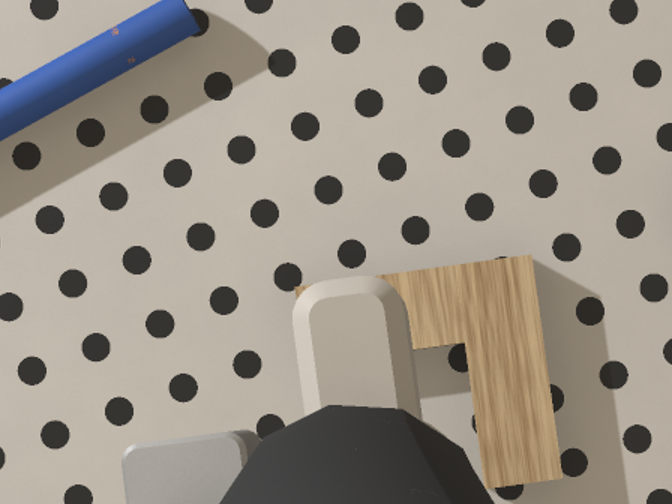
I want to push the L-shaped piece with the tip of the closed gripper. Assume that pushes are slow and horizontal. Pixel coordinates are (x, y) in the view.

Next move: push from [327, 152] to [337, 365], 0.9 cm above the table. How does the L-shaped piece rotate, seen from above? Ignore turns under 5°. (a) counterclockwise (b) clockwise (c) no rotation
a
